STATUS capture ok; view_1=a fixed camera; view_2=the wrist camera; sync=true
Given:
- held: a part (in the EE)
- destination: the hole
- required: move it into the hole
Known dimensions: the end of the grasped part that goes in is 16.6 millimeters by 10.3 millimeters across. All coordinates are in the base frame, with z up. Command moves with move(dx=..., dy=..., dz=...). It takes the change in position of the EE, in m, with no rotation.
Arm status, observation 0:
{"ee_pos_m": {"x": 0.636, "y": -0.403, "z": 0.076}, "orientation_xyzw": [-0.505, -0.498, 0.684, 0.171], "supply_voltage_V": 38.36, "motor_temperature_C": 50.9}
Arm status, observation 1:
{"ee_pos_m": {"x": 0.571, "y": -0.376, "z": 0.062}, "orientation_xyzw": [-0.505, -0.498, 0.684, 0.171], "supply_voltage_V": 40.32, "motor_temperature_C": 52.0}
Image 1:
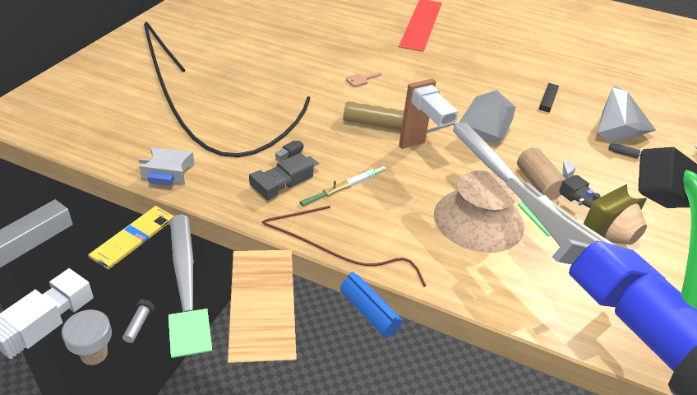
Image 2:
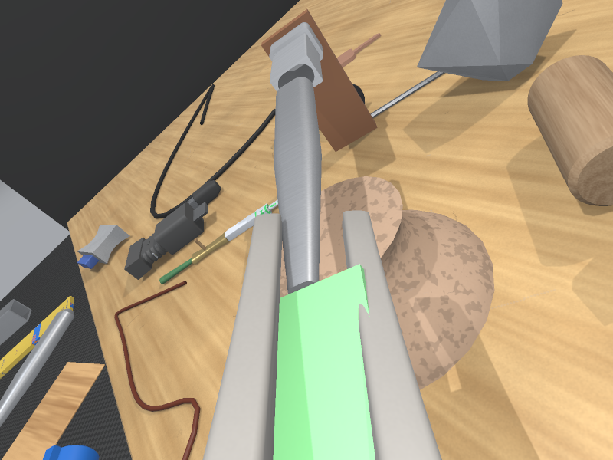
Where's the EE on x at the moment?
0.571 m
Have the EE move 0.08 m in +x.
move(dx=0.080, dy=0.000, dz=0.000)
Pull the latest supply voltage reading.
40.32 V
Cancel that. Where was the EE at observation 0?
{"x": 0.636, "y": -0.403, "z": 0.076}
